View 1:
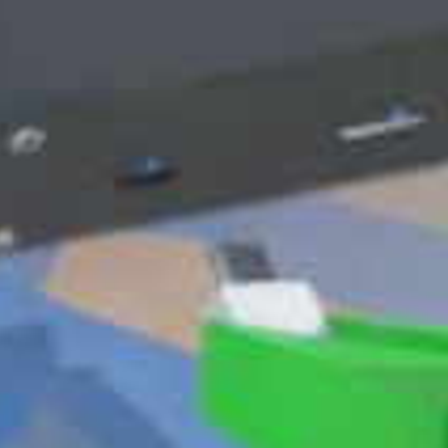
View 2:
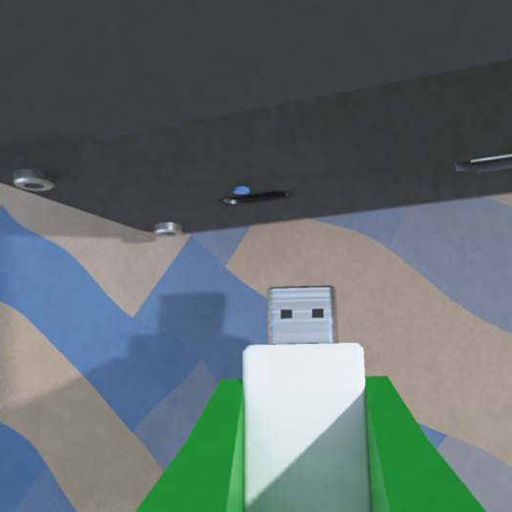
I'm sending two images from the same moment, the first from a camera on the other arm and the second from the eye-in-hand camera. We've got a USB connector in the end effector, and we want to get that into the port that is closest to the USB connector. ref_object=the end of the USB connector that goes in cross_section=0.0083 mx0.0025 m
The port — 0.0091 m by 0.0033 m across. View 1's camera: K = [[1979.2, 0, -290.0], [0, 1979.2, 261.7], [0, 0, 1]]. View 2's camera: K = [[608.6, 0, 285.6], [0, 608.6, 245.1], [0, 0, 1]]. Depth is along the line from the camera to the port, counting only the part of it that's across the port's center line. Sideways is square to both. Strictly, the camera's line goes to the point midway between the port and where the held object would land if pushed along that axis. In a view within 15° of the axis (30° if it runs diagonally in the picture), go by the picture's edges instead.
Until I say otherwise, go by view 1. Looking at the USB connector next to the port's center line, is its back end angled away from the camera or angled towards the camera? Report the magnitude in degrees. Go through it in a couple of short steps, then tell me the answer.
If it were straight, the USB connector would be seen about 69° from end-on
It's seen about 64° from end-on
Its back end leans 69 - 64 = 5° towards the camera, so its tip points away from the camera
=> towards, 5°
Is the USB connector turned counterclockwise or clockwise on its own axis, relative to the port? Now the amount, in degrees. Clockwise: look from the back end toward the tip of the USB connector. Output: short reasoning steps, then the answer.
Across its tip, its midline runs from (205, 248) to (260, 246)
Matched to the port, that would run from (201, 254) to (264, 240)
So it's rolled about 19° clockwise
=> clockwise, 19°
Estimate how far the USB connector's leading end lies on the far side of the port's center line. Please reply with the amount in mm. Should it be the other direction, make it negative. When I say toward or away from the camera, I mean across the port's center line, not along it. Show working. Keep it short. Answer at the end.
View 1: tip at (233, 247), port at (142, 181)
View 2: tip at (301, 288), port at (255, 197)
Let g be the gap along the axis, d the offset away from view 1's camera, and s the offset to the right in view 1
s ≈ 7.8 mm
In view 1 it looks 11.6 mm out along the axis: 0.92 g + 0.4 d - 0.01 s = 11.6
In view 2 it looks 5.2 mm across the axis (right is positive): 0.68 d + 0.74 s = 5.2
Solving: g = 13.1 mm, d = -0.8 mm
=> -0.8
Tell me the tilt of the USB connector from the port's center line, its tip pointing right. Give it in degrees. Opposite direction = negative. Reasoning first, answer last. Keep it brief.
Tip at (233, 247)
10 mm back along its center line: (262, 315)
If it were straight, that would be at (258, 318)
The difference has a component of 4.1 px right
At about 8.37 px/mm, that's 4.1 / 8.37 = 0.5 mm
Its back end leans asin(0.5 / 10) = 3° that way, so its tip points left
=> -3
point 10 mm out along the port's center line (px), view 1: (166, 249)
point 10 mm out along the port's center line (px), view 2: (257, 271)
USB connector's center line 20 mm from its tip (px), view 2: (306, 465)
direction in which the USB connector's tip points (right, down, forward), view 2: [-0.02, -0.96, 0.29]
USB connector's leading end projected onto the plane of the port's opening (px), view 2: (297, 183)
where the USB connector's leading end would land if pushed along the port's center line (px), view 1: (200, 158)
